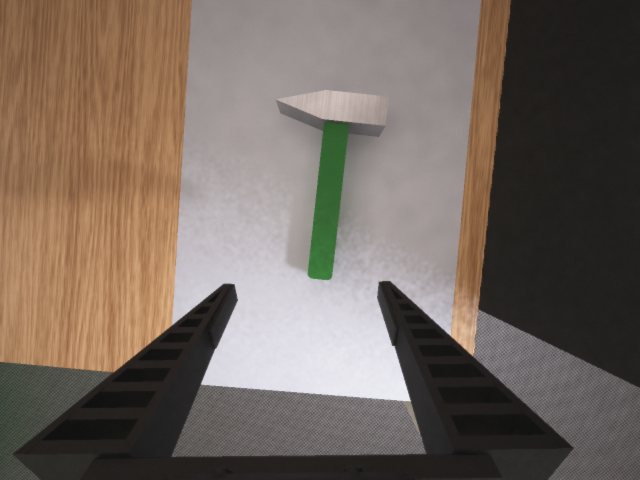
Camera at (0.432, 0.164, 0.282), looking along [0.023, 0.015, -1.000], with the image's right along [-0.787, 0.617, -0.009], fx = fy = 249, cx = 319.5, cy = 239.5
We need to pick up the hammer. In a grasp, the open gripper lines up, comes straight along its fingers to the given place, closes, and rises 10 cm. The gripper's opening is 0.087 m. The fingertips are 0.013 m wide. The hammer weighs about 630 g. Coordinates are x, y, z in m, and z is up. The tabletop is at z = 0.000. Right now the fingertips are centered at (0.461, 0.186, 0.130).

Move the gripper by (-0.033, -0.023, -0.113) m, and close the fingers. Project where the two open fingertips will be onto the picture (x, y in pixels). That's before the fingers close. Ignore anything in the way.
(283, 231) and (365, 230)

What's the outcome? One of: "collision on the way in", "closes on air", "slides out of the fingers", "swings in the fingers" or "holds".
swings in the fingers
